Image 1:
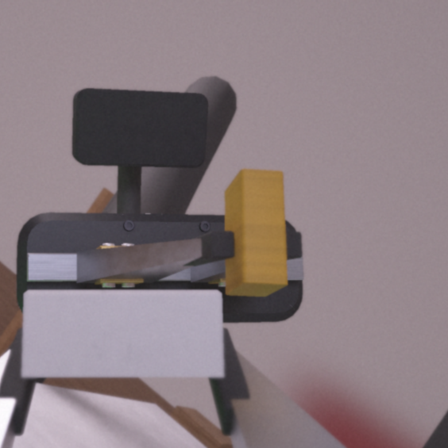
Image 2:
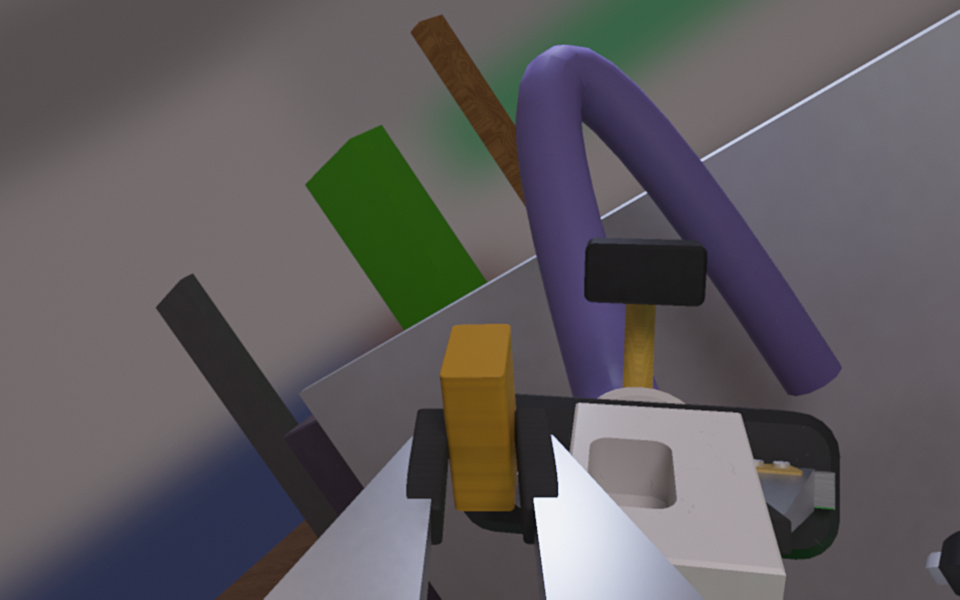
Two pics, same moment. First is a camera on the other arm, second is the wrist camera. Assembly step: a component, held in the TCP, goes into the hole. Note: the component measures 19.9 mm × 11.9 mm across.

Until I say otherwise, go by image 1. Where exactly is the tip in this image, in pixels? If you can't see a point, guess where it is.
[255, 290]

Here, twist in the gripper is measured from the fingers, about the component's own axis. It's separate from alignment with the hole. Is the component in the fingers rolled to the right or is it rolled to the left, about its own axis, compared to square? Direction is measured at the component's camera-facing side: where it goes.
Left

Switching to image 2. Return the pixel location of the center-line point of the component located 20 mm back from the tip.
[481, 398]

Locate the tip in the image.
[488, 478]

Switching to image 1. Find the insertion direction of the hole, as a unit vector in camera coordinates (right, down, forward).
[0.00, 0.99, -0.16]

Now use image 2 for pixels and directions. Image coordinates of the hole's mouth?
[630, 470]

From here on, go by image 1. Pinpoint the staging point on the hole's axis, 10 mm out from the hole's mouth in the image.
[148, 258]

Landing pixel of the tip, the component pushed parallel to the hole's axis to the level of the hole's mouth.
[255, 299]

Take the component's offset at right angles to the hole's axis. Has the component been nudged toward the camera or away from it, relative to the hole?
Away from it

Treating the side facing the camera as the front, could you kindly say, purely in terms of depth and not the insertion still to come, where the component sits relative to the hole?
Behind it

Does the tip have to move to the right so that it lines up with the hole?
No

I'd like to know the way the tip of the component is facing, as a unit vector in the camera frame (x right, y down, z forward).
[-0.03, 0.96, -0.27]

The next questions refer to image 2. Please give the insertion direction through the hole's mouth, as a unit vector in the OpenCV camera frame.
[0.02, 0.94, 0.34]

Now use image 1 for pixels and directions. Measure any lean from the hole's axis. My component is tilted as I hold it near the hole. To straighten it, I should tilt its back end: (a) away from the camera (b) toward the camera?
b

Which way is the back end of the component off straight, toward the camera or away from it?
Away from the camera, by 6°.

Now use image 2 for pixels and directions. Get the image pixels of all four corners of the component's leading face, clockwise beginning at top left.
[465, 449], [519, 449], [514, 511], [454, 511]

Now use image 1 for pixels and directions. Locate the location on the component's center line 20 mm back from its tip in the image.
[253, 219]

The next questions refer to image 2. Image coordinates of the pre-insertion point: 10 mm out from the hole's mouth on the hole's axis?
[632, 429]

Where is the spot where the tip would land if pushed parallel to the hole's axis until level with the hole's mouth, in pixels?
[488, 489]

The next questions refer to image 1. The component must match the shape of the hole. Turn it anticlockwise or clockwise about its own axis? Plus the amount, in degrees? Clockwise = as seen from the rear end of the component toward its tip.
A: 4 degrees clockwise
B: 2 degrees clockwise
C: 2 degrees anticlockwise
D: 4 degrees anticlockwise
A

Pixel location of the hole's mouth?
[149, 297]

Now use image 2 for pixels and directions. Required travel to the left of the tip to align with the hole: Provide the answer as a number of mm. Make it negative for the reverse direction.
-30
